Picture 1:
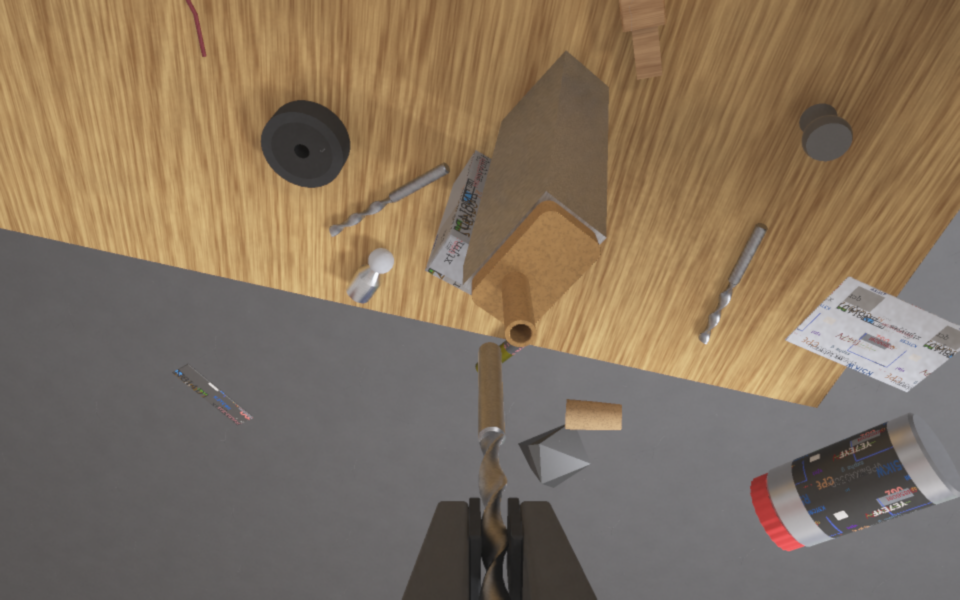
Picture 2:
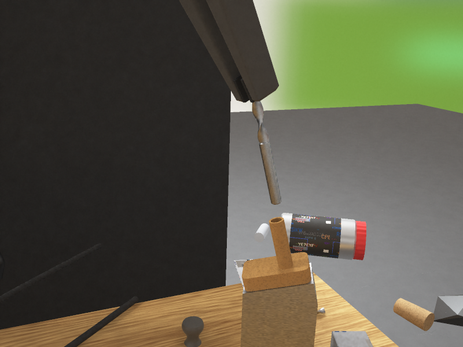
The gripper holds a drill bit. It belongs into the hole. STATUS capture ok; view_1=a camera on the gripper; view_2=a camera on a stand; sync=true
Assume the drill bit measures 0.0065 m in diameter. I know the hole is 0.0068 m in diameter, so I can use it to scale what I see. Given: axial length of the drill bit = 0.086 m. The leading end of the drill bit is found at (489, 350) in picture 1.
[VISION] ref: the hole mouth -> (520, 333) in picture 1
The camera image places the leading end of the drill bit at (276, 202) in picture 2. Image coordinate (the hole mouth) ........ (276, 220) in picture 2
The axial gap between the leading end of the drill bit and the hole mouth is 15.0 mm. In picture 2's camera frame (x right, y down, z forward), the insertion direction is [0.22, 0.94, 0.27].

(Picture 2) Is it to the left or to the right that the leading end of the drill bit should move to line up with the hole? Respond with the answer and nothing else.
left

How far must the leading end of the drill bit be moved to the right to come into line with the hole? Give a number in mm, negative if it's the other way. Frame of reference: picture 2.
-2.3

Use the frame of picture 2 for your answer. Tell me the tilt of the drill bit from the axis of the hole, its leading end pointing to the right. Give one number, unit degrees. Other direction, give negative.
0

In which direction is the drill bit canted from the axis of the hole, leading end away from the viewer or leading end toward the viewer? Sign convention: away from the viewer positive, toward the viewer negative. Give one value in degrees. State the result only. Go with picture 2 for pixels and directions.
0

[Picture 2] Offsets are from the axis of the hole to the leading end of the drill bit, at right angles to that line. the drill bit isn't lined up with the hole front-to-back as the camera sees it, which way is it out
forward, toward the camera

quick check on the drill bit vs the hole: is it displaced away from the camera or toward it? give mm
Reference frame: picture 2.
toward the camera, 10.3 mm

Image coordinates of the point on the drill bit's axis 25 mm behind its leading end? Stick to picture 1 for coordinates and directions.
(491, 404)

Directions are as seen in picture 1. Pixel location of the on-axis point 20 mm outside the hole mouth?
(524, 371)

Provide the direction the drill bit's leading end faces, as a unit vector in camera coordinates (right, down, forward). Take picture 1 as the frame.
[0.01, -0.47, 0.88]

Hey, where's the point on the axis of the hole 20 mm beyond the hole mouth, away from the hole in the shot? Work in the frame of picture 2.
(270, 190)

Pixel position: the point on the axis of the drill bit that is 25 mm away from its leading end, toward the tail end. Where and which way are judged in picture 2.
(268, 163)

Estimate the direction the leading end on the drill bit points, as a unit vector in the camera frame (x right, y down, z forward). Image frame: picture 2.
[0.21, 0.94, 0.27]

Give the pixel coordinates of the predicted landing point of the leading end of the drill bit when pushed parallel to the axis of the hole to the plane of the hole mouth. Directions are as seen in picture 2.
(281, 225)

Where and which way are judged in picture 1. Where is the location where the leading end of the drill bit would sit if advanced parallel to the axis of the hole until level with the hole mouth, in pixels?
(488, 323)
